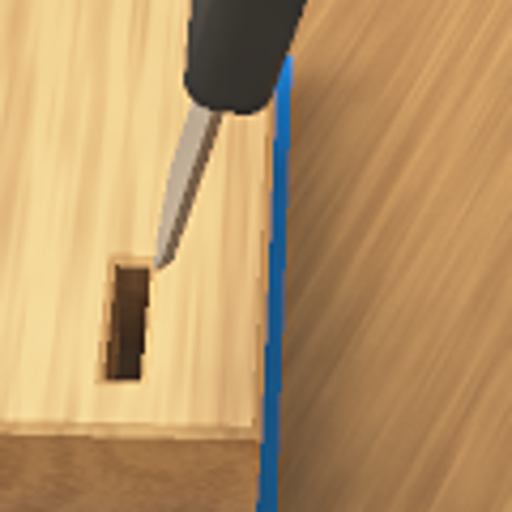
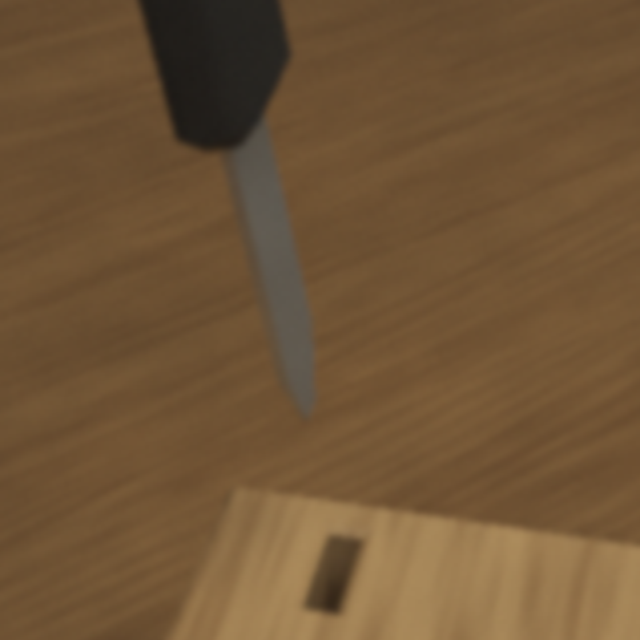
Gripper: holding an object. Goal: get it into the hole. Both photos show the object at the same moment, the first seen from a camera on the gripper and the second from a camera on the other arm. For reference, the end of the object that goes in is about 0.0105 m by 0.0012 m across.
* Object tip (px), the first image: (157, 255)
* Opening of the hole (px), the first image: (128, 318)
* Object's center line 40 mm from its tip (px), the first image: (234, 25)
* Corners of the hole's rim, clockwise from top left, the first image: (115, 261), (151, 262), (141, 378), (103, 377)
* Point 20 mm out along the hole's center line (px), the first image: (125, 231)
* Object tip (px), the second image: (309, 409)
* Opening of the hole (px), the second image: (333, 567)
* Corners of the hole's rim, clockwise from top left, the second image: (328, 527), (363, 533), (338, 609), (301, 603)
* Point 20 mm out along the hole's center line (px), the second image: (336, 430)
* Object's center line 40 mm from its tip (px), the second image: (230, 79)
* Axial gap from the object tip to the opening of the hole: 20.2 mm
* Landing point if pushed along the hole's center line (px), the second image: (307, 547)
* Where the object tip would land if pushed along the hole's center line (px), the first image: (158, 342)
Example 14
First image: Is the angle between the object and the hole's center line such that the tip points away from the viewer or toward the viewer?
Toward
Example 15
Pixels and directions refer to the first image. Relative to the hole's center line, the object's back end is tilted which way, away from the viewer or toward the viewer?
Away
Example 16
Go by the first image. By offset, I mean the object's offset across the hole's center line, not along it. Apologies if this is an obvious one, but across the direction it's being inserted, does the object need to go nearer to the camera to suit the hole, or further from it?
further
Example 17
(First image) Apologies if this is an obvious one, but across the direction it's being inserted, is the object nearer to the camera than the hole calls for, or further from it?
nearer
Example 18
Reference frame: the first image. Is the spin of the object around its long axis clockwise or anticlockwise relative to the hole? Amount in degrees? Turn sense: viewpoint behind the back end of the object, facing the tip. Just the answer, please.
0°
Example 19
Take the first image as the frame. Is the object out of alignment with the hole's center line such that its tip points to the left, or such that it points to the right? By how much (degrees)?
Left, 11°
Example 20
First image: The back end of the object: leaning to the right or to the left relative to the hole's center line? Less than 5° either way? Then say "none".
Right
